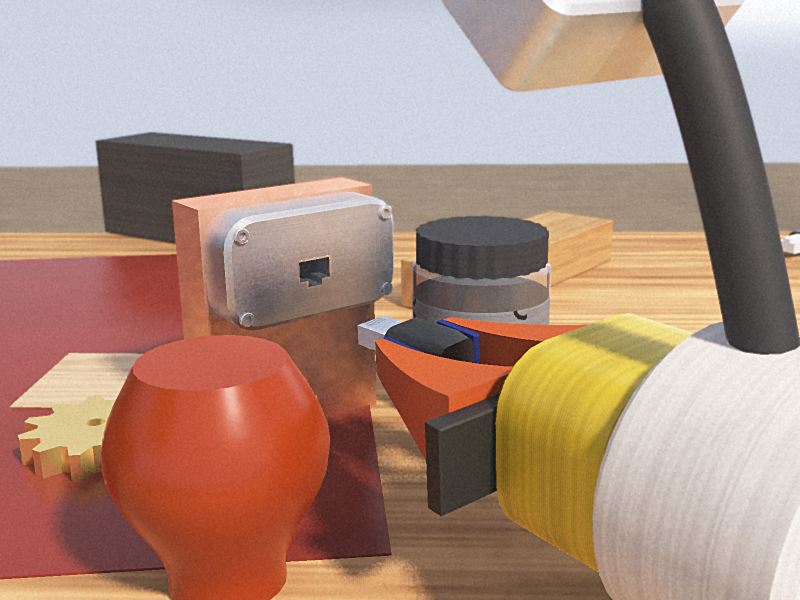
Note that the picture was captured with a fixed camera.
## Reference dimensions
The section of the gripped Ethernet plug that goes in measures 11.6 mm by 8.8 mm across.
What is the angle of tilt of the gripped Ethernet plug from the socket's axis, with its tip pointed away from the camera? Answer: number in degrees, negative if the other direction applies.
-7
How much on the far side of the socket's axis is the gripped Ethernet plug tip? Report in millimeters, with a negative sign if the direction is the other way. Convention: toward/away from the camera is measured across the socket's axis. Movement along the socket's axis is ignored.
+9.8
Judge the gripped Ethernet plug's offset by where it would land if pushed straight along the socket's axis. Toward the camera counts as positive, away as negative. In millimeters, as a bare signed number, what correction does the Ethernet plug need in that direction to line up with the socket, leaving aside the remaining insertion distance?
9.8
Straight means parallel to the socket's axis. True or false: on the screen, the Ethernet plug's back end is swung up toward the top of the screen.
True
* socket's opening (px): (314, 269)
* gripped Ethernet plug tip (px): (370, 329)
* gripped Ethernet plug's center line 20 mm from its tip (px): (414, 344)
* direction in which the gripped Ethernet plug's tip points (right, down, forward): [-0.71, -0.22, 0.67]
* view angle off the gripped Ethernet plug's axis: 47°
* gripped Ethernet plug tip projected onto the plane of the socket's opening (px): (323, 308)
